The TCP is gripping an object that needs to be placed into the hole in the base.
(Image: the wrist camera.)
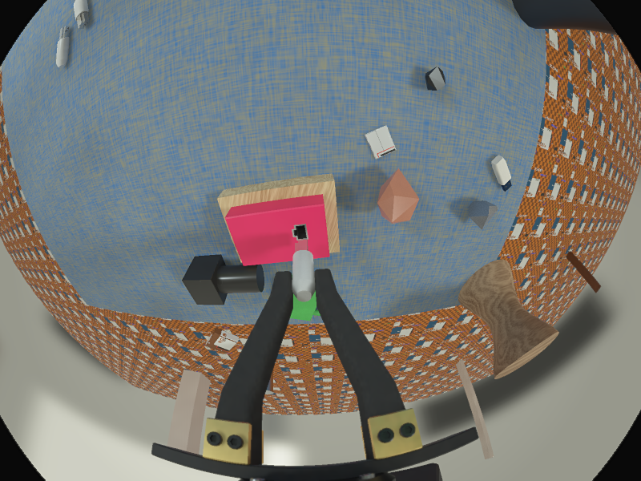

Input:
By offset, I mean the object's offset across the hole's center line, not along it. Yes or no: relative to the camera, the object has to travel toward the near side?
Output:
Yes
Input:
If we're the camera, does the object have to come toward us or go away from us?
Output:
toward us
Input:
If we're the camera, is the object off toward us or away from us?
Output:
away from us
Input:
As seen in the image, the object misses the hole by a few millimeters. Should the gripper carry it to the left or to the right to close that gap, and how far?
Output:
To the left, 1.3 mm
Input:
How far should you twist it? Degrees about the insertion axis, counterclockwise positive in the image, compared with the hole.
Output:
+10
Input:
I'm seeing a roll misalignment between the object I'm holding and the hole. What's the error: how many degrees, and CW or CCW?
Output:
10° CW
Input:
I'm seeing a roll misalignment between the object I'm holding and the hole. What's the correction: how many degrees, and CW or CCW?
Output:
10° CCW
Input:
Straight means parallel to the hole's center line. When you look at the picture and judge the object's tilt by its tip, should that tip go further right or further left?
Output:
The tip should go further right.
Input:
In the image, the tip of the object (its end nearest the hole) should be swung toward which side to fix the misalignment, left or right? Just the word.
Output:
right
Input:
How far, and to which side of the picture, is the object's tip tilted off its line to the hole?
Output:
2° to the left
